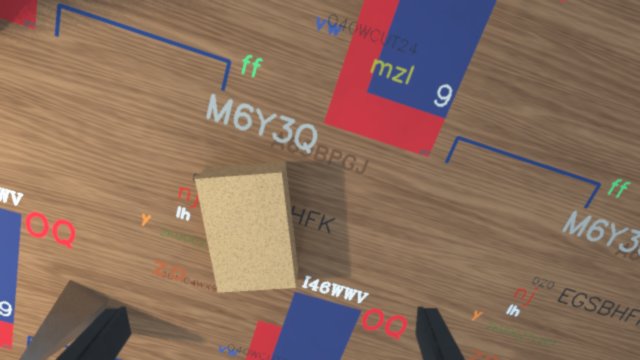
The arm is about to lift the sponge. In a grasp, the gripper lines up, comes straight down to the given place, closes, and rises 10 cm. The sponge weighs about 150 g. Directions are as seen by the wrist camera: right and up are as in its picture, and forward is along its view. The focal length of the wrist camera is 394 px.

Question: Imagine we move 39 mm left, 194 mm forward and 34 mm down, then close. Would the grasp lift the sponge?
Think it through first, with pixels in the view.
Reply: Open fingertips: (192, 279) and (315, 279)
Their height above the table: 12 mm
Way in: clear.
The fingers overlap it by 16 mm from their tips.
Width at the pads: 65 mm
Once gripped, the pads press on it head-on.
Weight: about 150 g
Center of mass: (251, 228), 49 mm horizontally from the middle of where it's gripped
The pads can hold that.
Answer: Yes.
